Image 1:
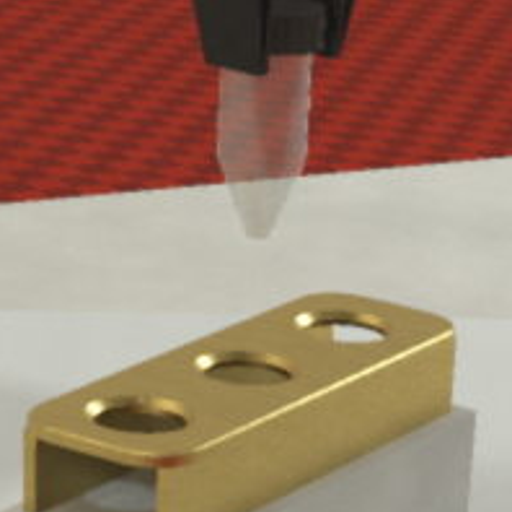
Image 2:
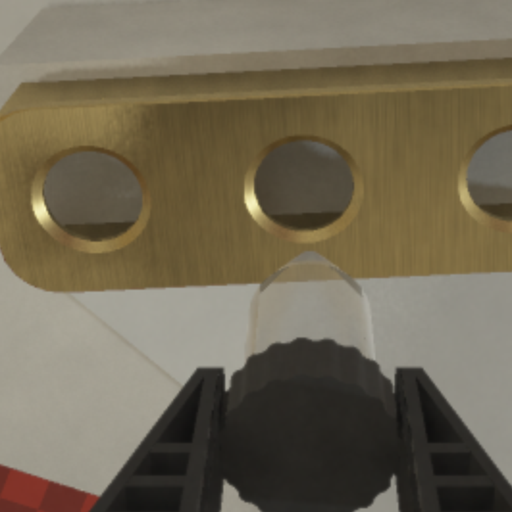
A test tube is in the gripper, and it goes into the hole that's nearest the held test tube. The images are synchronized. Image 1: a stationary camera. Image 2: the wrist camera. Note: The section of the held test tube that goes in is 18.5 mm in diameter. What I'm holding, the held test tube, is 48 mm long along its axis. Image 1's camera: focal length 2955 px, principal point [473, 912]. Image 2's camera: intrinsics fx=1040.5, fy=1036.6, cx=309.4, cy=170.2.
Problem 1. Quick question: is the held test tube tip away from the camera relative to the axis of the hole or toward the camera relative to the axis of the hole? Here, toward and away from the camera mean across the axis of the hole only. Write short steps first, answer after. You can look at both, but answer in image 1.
Image 1: tip at [257, 236], hole at [247, 368]
Image 2: tip at [309, 263], hole at [303, 190]
Let g be the gap along the axis, d the offset away from image 1's camera, and s the offset to the right in image 1
s ≈ 0.7 mm
In image 1 it looks 27.6 mm out along the axis: 0.95 g + 0.31 d = 27.6
In image 2 it looks 1.2 mm across the axis (right is positive): 0.81 d + 0.58 s = 1.2
Solving: g = 28.7 mm, d = 1.0 mm
Answer: Away

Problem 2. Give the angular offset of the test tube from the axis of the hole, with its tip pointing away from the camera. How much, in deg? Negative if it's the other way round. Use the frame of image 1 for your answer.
0
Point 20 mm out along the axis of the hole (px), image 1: [252, 277]
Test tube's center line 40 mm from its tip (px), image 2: [309, 410]
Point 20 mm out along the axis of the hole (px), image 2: [303, 238]
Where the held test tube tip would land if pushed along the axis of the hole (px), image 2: [309, 190]
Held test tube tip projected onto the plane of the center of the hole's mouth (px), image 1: [251, 366]
